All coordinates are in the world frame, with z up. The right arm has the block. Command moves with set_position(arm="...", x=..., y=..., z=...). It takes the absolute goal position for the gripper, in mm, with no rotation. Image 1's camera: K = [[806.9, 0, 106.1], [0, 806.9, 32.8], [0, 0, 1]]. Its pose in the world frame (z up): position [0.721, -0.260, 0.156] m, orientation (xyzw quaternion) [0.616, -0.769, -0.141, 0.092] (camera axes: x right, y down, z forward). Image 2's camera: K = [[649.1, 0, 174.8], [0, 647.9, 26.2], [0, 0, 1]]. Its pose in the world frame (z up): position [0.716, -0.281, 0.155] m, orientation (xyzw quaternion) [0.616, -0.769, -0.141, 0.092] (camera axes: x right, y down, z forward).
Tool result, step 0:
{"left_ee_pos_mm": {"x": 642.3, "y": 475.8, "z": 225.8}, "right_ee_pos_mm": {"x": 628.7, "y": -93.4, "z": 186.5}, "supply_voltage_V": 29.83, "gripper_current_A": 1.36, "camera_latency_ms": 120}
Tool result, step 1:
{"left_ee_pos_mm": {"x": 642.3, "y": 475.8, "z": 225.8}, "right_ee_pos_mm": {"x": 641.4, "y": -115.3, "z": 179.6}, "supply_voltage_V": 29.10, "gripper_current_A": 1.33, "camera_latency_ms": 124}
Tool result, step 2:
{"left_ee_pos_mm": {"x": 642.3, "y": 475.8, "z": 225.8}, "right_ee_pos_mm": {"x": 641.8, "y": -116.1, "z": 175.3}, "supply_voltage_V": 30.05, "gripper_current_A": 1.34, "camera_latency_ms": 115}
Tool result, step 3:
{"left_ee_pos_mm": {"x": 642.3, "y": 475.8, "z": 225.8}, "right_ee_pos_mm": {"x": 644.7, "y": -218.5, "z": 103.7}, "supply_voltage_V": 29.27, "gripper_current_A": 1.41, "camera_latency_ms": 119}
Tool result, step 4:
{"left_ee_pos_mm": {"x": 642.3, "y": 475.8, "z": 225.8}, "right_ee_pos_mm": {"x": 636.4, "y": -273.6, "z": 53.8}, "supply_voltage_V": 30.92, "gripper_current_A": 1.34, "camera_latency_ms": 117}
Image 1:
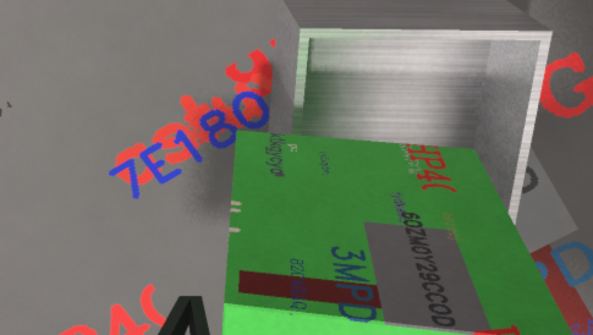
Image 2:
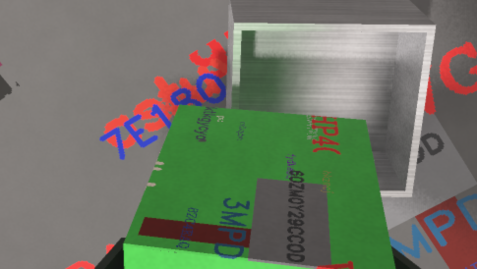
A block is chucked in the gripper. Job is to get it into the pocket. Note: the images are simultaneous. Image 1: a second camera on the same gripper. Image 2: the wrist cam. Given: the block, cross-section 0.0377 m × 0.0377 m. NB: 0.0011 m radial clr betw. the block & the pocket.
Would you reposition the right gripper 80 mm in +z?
set_position(arm="right", x=636.4, y=-273.6, z=133.8)

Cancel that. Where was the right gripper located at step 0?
{"x": 628.7, "y": -93.4, "z": 186.5}
